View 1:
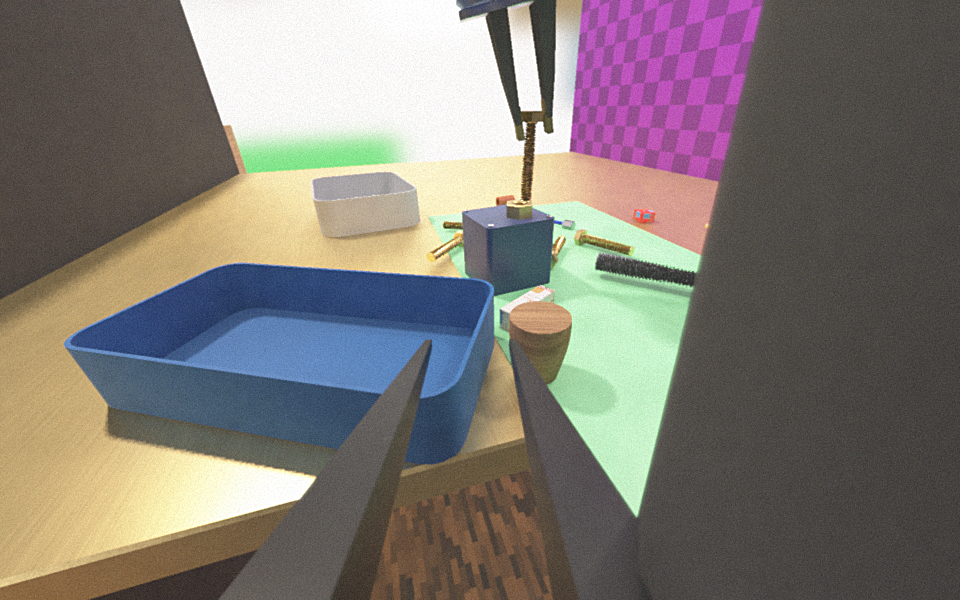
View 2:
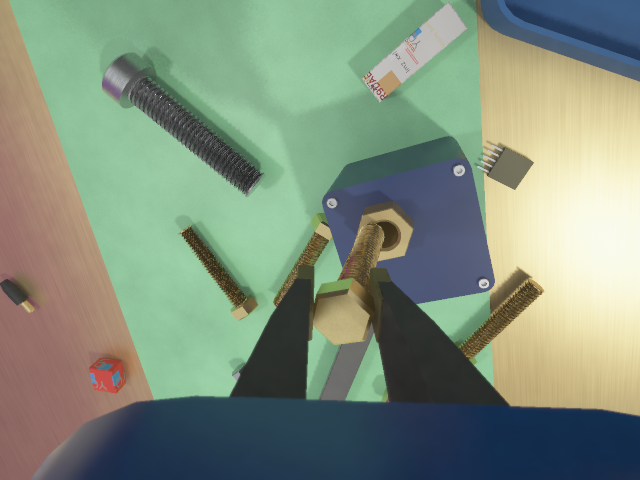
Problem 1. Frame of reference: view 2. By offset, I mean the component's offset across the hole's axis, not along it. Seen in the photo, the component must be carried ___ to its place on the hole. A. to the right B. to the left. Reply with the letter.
A
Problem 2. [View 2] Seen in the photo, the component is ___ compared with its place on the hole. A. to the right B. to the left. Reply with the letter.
B
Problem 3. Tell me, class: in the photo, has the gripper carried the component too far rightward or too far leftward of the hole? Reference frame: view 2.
It has carried it too far leftward.
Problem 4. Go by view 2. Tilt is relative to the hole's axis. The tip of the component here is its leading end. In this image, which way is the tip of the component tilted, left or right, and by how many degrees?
Right, 2 degrees
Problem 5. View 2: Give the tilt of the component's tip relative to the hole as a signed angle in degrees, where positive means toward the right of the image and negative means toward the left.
+2°
